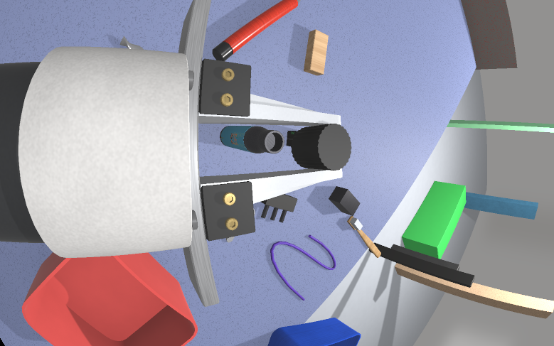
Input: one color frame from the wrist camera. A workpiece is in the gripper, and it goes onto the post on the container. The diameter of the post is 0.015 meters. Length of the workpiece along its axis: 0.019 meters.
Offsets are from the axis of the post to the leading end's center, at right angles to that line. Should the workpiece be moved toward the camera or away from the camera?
away from the camera
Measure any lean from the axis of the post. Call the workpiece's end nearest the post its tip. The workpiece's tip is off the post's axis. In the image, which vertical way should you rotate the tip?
Up
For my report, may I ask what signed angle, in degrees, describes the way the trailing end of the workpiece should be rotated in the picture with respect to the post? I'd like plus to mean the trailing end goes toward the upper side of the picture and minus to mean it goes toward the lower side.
-6°
